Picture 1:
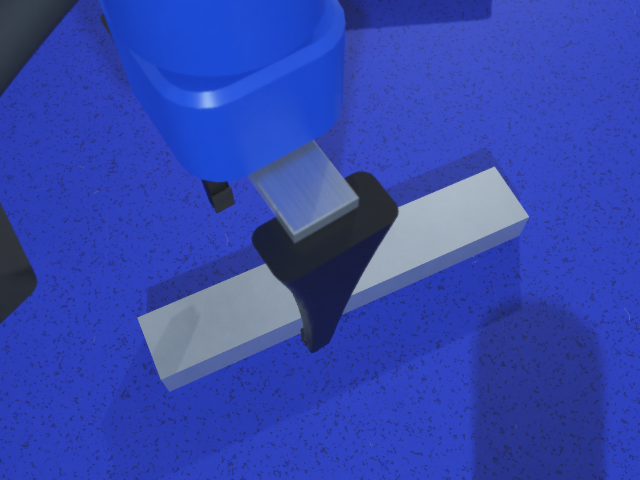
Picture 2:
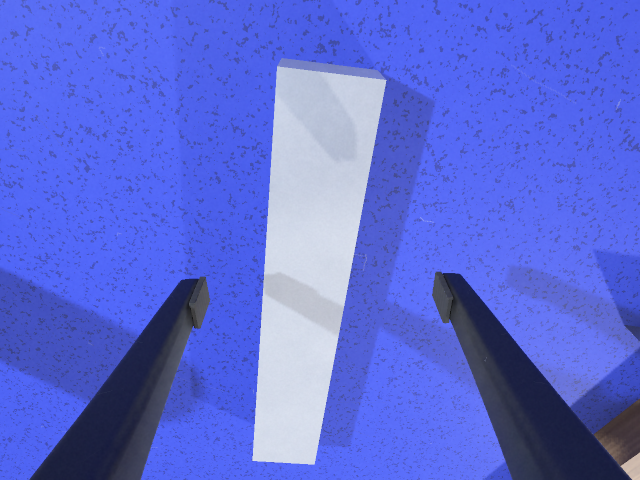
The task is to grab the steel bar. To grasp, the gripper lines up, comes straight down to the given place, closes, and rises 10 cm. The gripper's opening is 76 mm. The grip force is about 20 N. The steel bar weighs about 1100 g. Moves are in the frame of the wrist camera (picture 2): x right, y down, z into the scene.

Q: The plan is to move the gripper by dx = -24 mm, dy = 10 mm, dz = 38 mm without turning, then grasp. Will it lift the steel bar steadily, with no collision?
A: Yes.

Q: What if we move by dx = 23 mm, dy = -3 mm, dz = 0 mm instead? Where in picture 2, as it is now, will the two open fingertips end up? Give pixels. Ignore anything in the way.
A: (277, 278) and (501, 273)

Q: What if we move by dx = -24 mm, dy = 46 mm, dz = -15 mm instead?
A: (116, 445) and (367, 440)

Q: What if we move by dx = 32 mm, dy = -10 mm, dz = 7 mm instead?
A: (303, 258) and (518, 253)

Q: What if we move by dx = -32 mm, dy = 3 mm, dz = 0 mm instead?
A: (113, 297) and (338, 292)

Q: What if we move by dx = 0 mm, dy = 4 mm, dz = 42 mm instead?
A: (233, 286) and (407, 282)

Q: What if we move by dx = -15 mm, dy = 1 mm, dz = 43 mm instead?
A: (201, 279) and (373, 275)

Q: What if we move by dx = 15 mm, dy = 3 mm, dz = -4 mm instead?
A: (250, 299) and (481, 293)
